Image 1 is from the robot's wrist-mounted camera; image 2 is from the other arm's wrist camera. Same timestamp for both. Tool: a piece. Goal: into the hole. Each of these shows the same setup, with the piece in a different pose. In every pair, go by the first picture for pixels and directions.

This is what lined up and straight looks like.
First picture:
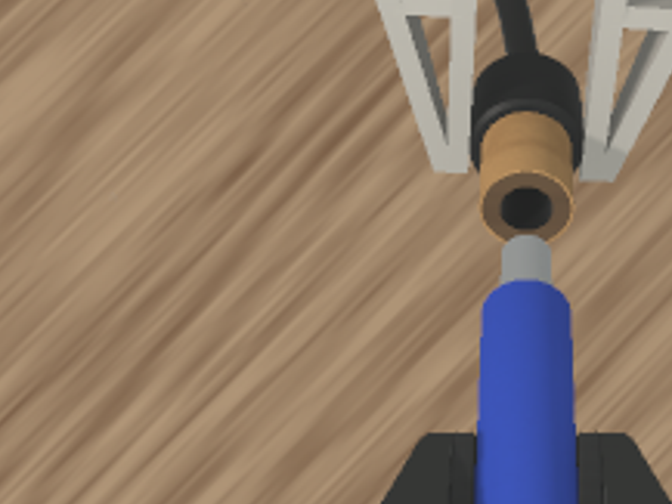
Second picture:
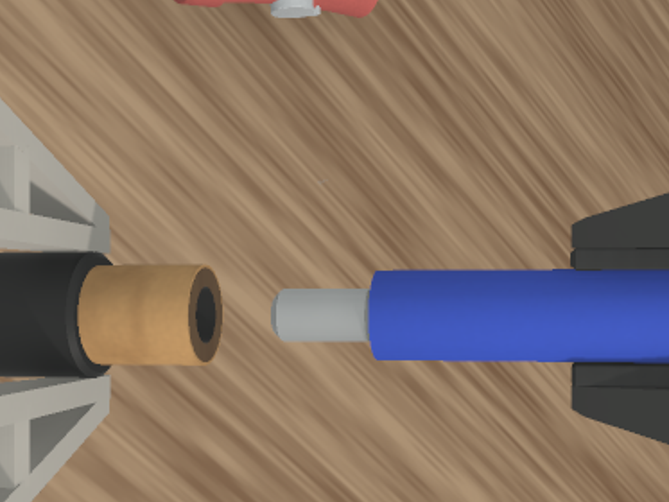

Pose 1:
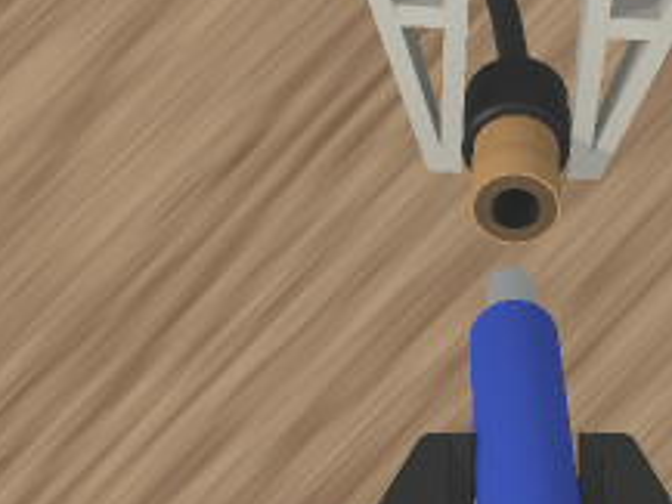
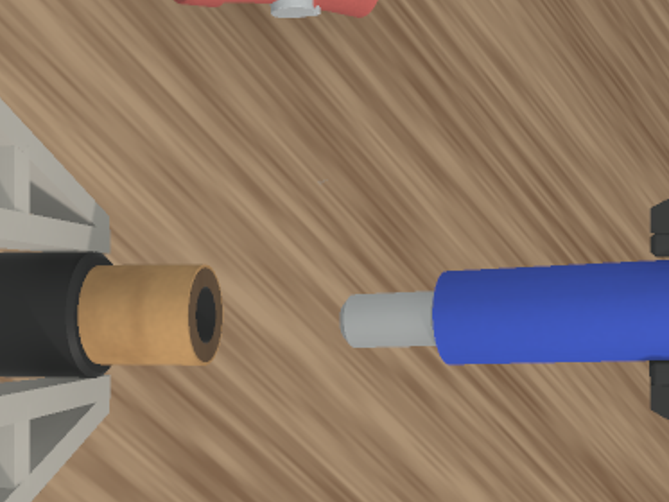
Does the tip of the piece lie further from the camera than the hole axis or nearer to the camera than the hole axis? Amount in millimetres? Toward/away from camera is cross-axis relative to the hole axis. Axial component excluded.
1 mm nearer

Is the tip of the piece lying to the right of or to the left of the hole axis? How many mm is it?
1 mm left
